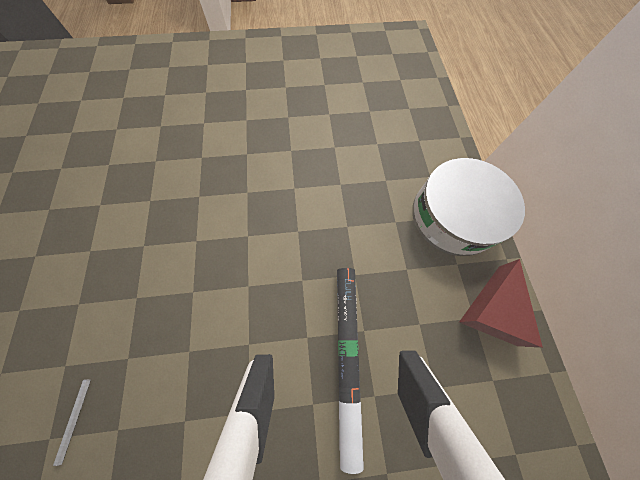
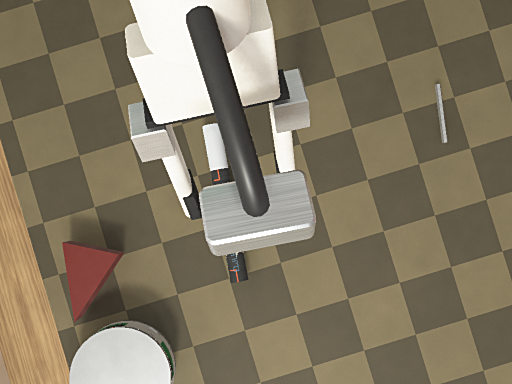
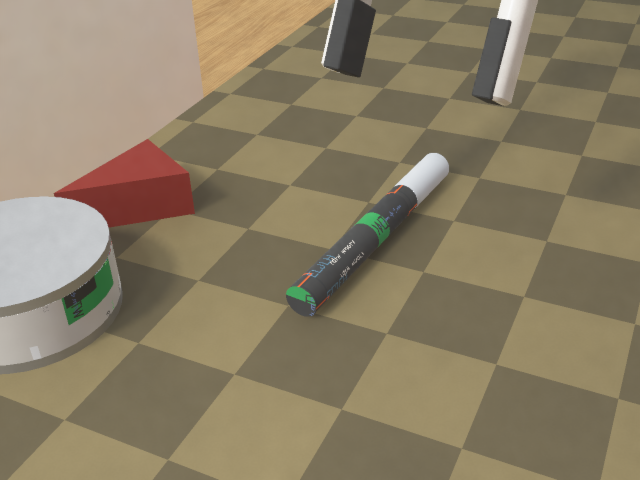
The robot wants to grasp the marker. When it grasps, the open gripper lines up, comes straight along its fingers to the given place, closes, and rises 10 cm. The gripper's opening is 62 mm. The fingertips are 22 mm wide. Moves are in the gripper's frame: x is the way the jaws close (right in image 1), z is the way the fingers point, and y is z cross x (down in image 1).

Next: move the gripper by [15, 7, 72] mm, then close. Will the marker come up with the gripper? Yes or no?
No

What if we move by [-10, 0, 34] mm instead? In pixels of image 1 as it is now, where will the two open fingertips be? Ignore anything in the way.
[265, 338] and [363, 336]

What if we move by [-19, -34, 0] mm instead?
[229, 312] and [361, 309]
